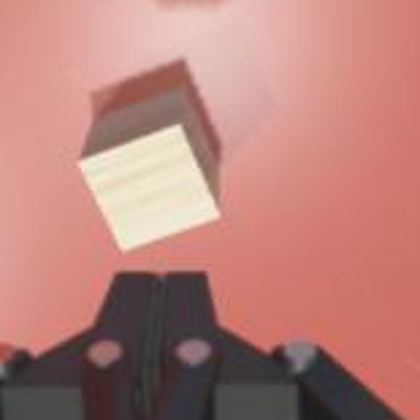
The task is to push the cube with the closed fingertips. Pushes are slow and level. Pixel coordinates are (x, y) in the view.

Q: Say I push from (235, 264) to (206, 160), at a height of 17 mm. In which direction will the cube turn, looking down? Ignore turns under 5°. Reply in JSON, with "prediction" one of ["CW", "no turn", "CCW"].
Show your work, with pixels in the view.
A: In the view, it goes mostly up.
The center of mass is at (153, 165).
The push's line passes right of the center of mass.
Pushing up, right of the center of mass, turns it counterclockwise.
Answer: {"prediction": "CCW"}
